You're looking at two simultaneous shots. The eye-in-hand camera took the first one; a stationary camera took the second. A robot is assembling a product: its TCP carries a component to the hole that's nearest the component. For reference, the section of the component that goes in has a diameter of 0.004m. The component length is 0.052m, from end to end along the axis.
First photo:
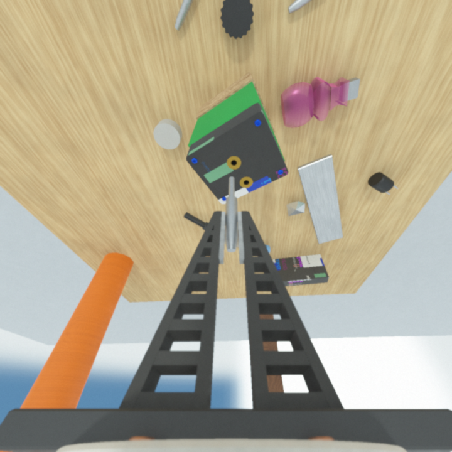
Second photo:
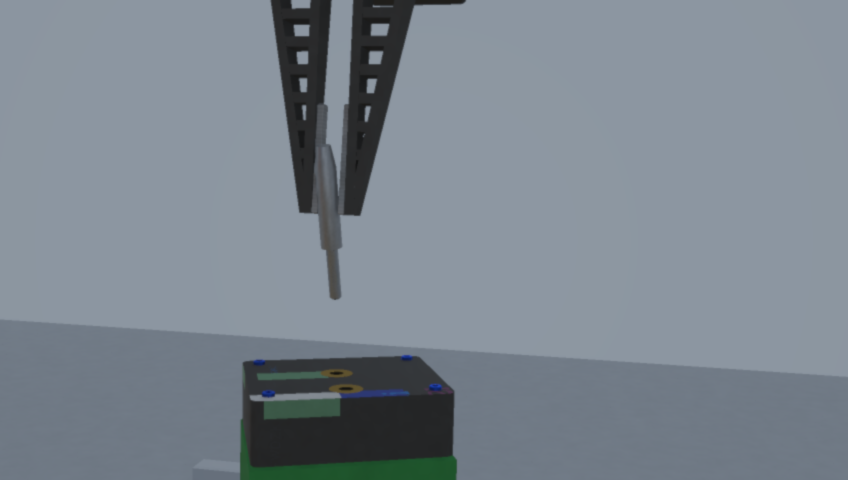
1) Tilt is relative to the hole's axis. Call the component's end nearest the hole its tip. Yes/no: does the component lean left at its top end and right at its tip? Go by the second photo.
yes
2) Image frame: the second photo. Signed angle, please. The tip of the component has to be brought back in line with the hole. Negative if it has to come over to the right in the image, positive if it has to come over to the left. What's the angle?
5°
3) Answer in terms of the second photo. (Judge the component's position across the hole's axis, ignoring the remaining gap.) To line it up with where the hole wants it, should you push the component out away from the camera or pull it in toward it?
Pull in
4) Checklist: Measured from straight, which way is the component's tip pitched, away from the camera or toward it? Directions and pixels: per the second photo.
The tip is pitched 12° away from the camera.
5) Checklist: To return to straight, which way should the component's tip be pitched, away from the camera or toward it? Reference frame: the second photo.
The tip should be pitched 12° toward the camera.
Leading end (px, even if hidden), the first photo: (231, 178)
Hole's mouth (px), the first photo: (233, 162)
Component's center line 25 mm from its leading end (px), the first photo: (231, 208)
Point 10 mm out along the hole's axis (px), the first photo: (234, 169)
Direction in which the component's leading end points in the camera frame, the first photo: [0.00, -0.85, 0.53]
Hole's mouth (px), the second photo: (336, 373)
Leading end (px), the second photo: (335, 298)
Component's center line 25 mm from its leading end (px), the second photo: (330, 226)
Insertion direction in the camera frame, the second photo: [-0.02, 0.99, 0.10]
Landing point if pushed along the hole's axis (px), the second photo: (334, 371)
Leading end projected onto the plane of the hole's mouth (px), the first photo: (231, 160)
